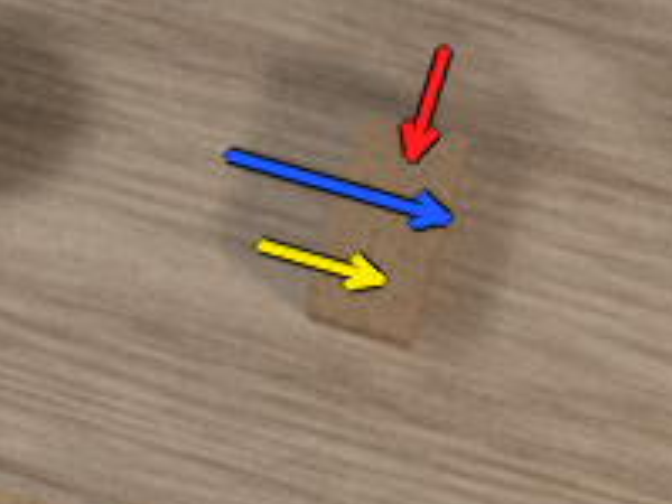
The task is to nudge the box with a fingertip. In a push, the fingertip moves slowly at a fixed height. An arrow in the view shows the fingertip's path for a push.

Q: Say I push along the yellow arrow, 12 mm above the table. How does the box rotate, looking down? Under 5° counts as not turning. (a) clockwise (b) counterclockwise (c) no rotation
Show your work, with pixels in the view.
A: The push goes from (262, 245) to (378, 279).
In the view, it goes mostly right.
The center of mass is at (387, 233).
The push's line passes below the center of mass.
Pushing right, below the center of mass, turns it counterclockwise.
Answer: b
